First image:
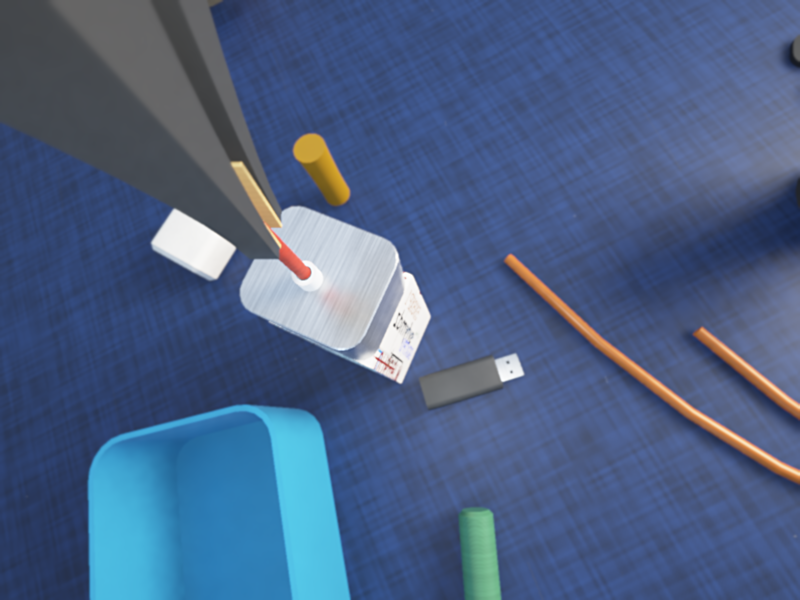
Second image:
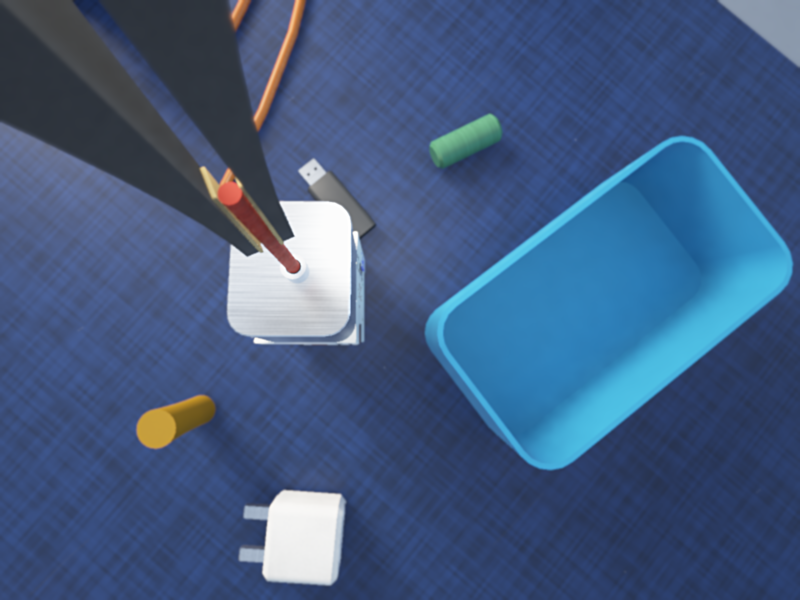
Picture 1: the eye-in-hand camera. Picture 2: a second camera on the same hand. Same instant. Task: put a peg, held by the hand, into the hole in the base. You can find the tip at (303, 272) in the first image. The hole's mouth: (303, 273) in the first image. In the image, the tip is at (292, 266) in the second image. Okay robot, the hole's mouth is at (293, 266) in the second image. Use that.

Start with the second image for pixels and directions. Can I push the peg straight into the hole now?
Yes. It's lined up and straight, so guide it straight in.
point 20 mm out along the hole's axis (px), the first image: (282, 252)
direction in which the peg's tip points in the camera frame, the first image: [0.09, 0.23, 0.97]
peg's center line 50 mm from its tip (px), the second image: (246, 213)
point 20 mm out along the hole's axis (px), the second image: (278, 250)
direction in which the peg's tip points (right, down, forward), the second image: [-0.04, 0.15, 0.99]
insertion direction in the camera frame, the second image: [-0.04, 0.15, 0.99]
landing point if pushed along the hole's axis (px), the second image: (293, 266)
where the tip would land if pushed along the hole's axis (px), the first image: (303, 273)
